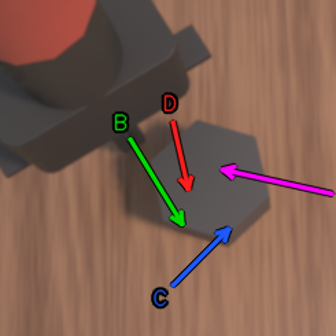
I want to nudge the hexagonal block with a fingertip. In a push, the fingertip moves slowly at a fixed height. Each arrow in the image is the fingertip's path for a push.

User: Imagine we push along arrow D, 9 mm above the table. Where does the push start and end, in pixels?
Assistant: From (173, 122) to (188, 189)

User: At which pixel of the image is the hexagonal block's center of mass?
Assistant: (213, 185)

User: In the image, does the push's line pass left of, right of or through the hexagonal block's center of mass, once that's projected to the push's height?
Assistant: Left of it

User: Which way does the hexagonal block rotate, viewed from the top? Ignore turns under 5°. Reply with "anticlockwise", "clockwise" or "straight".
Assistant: anticlockwise
